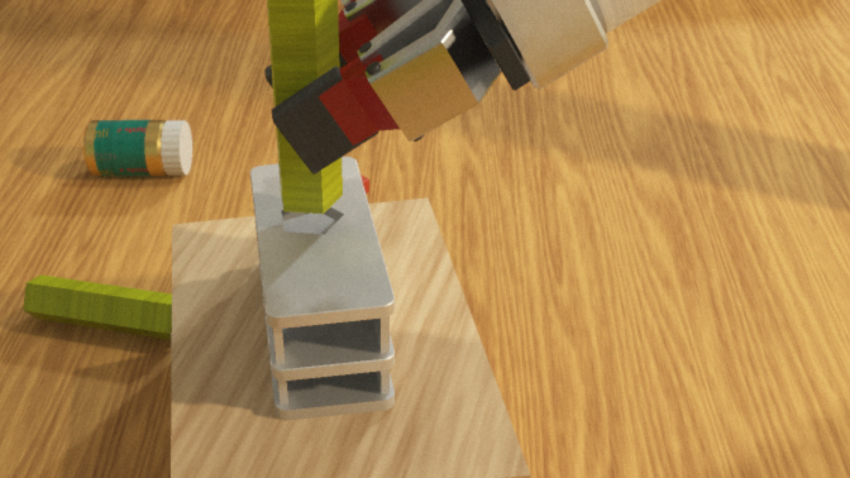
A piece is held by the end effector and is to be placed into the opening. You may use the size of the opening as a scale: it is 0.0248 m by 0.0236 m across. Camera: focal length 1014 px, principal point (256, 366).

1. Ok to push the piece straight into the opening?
Yes. It's lined up and straight, so guide it straight in.
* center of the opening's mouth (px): (310, 217)
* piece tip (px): (309, 198)
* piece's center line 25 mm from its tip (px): (306, 137)
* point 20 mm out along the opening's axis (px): (307, 171)
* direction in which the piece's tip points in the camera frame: [0.08, 0.76, 0.64]
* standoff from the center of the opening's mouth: 8.6 mm
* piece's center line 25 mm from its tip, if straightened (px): (305, 137)
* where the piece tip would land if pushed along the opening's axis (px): (310, 217)
